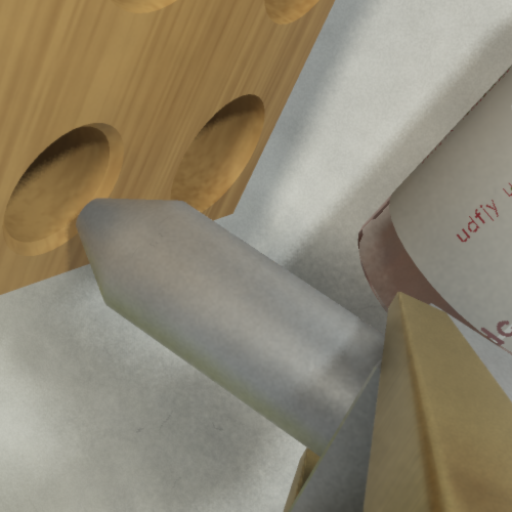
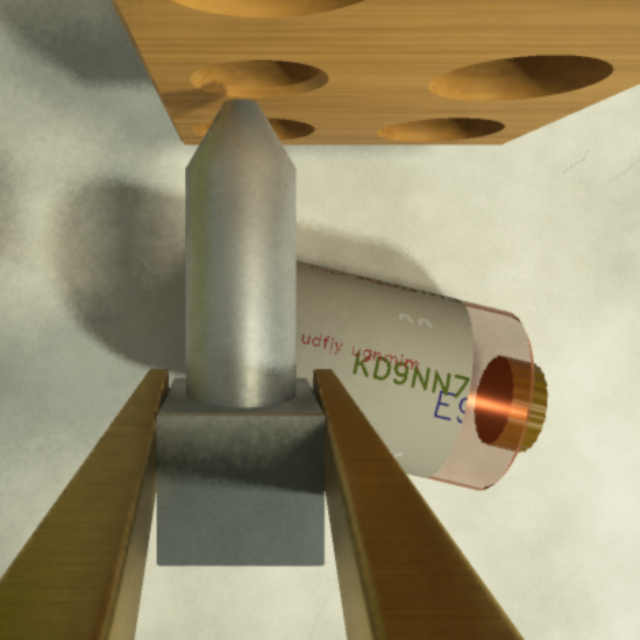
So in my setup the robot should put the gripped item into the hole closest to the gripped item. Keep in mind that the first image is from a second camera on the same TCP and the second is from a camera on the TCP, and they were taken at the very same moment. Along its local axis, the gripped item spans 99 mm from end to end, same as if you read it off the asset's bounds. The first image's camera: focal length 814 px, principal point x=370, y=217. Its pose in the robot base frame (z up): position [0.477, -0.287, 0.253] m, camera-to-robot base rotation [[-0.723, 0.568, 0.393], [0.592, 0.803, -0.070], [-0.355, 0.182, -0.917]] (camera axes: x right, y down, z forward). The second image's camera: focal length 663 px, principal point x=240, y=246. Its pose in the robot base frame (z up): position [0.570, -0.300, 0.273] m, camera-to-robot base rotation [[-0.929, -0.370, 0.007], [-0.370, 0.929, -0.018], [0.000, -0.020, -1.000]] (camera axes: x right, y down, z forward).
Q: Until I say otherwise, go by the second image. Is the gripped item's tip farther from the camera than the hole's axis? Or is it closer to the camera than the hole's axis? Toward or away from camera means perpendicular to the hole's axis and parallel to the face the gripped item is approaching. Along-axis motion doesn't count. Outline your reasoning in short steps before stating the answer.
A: The second image: tip at x=240, y=102, hole at x=259, y=80
The first image: tip at x=89, y=214, hole at x=67, y=190
Let g be the gap along the axis, d the offset away from the second image's camera, and s the offset to the right in the second image
s ≈ -4.2 mm
In the second image it looks 4.9 mm out along the axis: 0.97 g + 0.26 d = 4.9
In the first image it looks 1.2 mm across the axis (down is positive): -0.53 d - 0.85 s = 1.2
Solving: g = 3.9 mm, d = 4.5 mm
So: farther
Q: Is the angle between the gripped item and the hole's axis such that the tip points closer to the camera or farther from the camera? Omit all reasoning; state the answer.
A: closer
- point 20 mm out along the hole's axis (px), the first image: x=144, y=245
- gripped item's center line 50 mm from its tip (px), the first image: x=289, y=351
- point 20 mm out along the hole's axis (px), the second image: x=259, y=170
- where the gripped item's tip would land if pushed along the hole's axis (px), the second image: x=240, y=85
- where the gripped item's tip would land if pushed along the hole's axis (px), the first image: x=75, y=204
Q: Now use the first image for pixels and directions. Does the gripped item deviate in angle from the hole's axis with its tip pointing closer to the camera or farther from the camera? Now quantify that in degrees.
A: closer, 2 degrees
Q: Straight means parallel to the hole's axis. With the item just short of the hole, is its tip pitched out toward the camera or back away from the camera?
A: Out toward the camera
